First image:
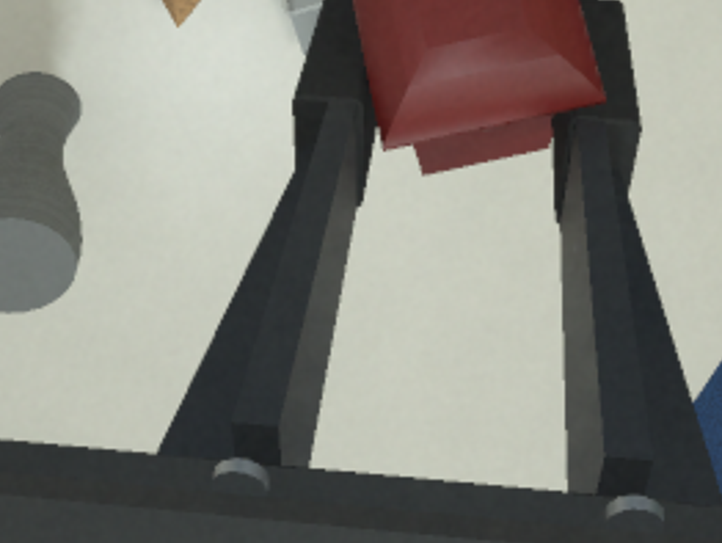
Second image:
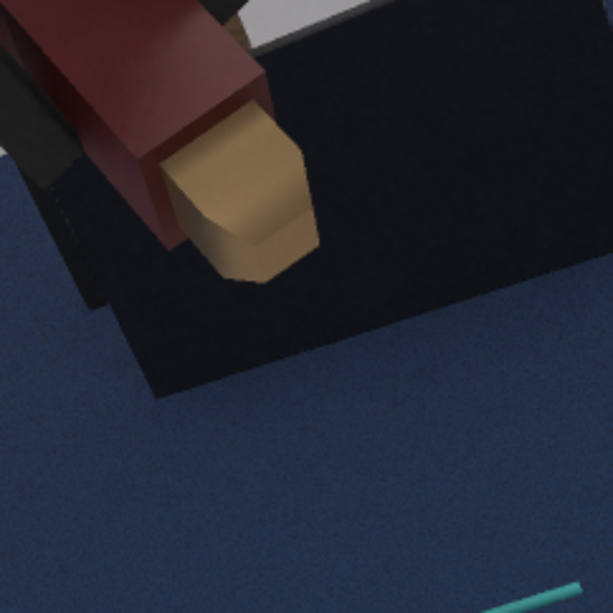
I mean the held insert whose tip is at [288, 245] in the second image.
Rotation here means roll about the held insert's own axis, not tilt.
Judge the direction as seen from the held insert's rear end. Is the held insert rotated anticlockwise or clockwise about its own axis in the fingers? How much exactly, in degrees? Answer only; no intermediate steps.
17° anticlockwise

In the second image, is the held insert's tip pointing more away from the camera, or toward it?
toward

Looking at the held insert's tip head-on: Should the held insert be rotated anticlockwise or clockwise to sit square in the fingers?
anticlockwise

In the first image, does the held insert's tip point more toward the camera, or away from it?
away

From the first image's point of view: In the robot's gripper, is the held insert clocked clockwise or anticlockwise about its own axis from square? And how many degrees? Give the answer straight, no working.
17° anticlockwise
